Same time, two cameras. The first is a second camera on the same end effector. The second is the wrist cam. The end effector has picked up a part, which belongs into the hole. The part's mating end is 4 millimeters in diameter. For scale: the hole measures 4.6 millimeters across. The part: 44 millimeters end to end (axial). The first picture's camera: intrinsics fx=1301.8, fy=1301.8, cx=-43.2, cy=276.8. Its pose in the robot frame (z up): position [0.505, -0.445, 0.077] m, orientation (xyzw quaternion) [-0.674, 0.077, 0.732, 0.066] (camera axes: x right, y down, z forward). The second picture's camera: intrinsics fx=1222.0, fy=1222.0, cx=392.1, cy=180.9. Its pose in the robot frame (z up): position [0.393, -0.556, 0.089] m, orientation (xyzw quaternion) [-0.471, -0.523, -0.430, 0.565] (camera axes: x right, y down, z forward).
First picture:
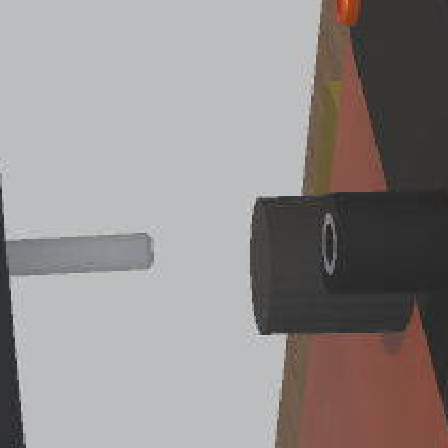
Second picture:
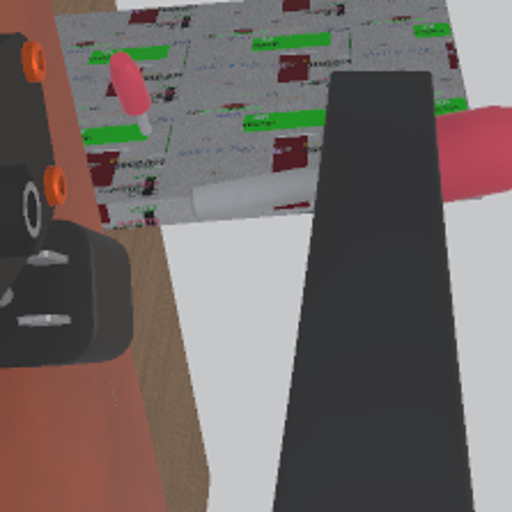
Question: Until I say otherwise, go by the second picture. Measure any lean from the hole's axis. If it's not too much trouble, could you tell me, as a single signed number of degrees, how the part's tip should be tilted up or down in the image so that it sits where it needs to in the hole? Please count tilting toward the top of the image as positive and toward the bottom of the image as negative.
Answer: +6°
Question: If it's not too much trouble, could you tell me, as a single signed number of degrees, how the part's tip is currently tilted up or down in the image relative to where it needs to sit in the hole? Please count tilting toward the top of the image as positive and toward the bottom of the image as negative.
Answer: -6°
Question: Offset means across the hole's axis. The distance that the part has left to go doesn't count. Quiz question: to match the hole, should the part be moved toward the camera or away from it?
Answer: Away from it
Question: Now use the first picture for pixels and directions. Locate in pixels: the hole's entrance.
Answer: x=329, y=244
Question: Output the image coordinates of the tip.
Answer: x=152, y=250
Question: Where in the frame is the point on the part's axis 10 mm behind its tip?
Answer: x=60, y=255
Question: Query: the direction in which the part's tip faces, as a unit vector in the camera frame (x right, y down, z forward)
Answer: [0.98, -0.05, -0.18]
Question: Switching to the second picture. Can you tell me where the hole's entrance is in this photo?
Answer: x=32, y=209
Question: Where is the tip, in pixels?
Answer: x=191, y=205
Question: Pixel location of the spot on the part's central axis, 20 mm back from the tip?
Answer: x=358, y=174
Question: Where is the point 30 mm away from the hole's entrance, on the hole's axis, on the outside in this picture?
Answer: x=285, y=188
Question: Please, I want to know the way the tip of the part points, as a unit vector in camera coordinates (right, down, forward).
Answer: [-0.98, 0.18, -0.02]
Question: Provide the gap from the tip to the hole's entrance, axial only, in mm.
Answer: 18.9
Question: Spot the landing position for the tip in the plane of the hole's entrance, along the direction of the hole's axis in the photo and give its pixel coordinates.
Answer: x=31, y=218
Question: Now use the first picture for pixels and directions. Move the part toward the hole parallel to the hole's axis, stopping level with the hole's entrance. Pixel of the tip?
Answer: x=332, y=246
